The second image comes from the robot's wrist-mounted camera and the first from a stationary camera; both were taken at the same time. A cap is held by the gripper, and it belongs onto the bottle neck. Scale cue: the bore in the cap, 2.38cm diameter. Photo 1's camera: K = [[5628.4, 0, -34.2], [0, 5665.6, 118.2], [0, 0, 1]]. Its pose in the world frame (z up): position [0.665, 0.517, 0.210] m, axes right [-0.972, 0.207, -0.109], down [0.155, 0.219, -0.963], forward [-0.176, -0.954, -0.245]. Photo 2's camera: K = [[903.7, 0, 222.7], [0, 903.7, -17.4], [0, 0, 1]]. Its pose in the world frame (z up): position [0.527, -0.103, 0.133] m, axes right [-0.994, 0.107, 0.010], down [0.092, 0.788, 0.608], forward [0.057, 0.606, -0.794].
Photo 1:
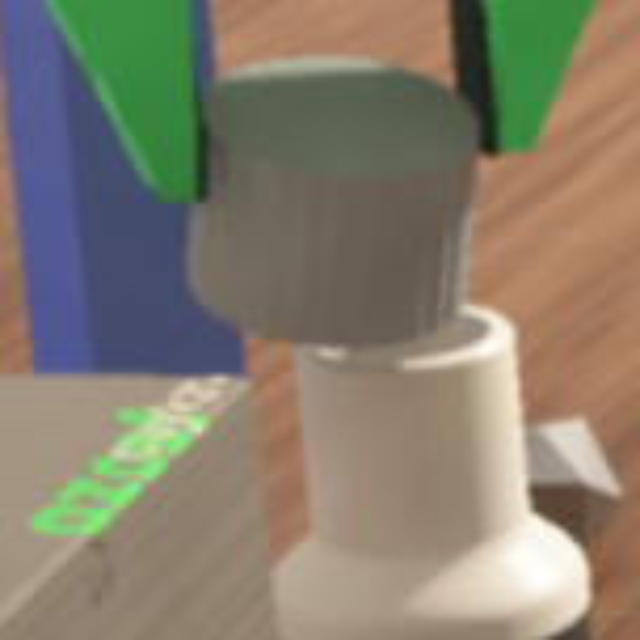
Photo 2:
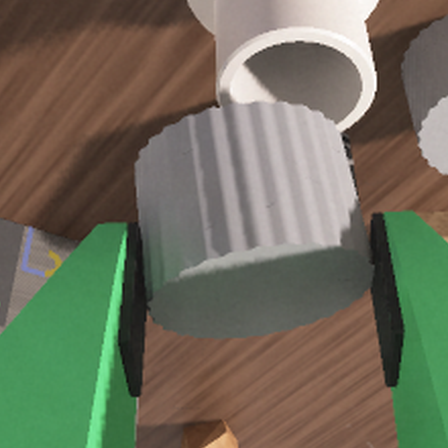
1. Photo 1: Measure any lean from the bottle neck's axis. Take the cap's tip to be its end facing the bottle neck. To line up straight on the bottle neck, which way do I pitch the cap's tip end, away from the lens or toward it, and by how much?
Toward the lens, 11°
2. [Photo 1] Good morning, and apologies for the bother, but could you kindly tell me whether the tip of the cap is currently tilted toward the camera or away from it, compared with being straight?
Away
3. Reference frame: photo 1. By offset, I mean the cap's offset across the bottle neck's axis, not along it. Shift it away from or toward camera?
Away
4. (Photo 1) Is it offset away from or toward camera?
Toward
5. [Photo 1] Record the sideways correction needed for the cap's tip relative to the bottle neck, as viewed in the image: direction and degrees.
Right, 9°
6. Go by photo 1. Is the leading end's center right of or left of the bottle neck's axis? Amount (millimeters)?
Left, 7.2 mm
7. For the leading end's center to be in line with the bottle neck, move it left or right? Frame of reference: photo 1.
Right
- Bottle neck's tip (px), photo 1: (402, 335)
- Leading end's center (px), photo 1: (326, 285)
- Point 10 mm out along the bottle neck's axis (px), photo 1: (393, 240)
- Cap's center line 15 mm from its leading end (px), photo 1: (337, 149)
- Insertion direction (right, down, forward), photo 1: [0.11, 0.96, 0.24]
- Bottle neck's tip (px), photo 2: (296, 90)
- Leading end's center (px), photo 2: (238, 159)
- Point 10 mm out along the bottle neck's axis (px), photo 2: (302, 145)
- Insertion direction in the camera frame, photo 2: [-0.01, -0.61, 0.79]
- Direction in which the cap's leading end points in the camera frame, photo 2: [-0.14, -0.75, 0.64]
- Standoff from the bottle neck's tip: 7.8 mm
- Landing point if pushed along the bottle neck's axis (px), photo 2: (237, 117)
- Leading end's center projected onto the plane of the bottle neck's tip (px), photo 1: (333, 359)
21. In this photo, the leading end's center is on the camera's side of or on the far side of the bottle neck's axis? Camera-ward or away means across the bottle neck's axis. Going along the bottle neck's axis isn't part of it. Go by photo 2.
Far side
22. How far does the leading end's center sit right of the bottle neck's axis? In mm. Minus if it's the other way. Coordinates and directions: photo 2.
-8.4
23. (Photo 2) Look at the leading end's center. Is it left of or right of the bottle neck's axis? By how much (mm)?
Left, 8.4 mm
